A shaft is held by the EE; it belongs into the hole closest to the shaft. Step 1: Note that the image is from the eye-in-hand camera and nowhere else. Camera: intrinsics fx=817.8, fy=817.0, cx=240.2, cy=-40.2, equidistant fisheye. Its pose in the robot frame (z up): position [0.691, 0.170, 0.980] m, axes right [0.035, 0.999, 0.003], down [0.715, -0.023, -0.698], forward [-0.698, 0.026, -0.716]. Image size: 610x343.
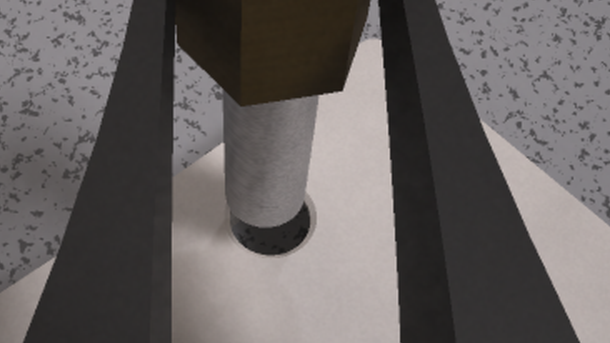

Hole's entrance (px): [270, 216]
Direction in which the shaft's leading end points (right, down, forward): [0.00, 0.70, 0.72]
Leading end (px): [265, 191]
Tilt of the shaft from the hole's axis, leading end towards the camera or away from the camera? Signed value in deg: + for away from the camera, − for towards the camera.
0
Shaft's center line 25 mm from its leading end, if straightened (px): [269, 117]
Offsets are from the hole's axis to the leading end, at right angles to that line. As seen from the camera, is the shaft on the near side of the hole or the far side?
near
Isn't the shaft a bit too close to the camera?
Yes
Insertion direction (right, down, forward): [0.00, 0.70, 0.72]
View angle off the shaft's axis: 28°
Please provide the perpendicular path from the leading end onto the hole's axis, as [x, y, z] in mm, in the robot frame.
[-1.6, 1.5, 0.0]
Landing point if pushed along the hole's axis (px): [263, 224]
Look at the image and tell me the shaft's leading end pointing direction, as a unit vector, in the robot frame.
[0.00, 0.00, -1.00]
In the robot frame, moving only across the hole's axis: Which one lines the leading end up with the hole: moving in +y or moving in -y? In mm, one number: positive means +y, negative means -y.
2
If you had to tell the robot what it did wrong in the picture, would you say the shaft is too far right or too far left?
I'd say it's too far left.
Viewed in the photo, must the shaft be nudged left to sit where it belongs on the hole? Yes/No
No
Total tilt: 0°
